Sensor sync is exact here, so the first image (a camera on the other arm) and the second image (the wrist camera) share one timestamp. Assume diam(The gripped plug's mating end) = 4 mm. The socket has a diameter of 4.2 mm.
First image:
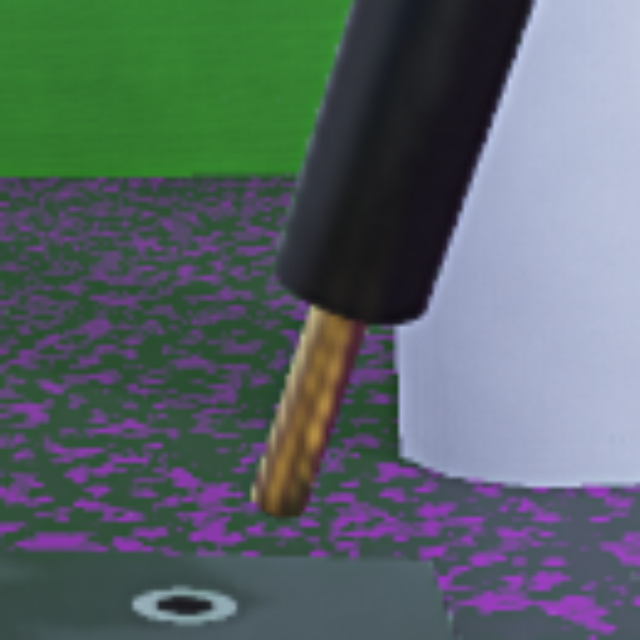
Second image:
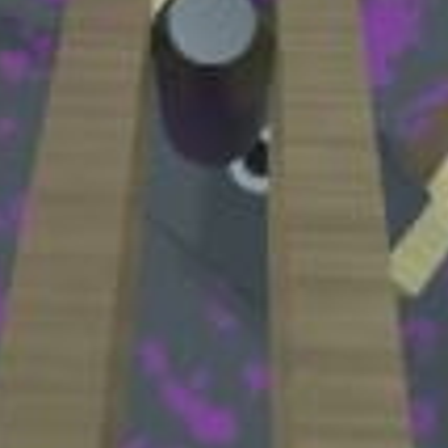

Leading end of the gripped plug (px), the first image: (276,507)
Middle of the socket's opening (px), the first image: (185,606)
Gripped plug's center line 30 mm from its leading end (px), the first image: (404,117)
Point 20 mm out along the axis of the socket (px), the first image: (193,324)
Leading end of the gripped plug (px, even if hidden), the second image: (213,143)
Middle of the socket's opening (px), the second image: (260,158)
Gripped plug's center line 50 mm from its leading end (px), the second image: (212,41)
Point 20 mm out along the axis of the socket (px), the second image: (263,203)
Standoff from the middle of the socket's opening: 7.2 mm
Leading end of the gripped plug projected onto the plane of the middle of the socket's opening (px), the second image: (214,129)
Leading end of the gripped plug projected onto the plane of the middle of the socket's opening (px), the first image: (272,605)
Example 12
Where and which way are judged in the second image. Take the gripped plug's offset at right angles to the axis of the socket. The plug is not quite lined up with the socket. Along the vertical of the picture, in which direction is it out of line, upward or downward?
Upward
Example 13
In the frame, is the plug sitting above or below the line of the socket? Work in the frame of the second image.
Above
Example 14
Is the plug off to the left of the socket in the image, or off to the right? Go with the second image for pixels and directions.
It's off to the left.
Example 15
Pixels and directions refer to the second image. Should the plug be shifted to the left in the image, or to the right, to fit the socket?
It should be shifted to the right.
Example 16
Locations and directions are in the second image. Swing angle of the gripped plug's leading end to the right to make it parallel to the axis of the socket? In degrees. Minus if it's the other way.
1
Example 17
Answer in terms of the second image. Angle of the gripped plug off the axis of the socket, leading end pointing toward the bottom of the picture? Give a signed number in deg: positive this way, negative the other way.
22
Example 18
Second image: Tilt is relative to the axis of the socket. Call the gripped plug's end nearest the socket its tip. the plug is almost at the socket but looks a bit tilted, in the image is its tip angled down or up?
its tip is angled down.
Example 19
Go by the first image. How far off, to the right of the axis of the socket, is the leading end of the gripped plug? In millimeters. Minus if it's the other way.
6.1
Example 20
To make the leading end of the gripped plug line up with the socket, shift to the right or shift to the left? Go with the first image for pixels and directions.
Left
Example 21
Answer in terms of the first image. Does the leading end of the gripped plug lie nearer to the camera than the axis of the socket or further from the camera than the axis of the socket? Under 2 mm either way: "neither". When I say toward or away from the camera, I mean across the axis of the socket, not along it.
neither
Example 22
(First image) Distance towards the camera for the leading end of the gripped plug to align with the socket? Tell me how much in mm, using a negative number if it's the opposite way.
0.8
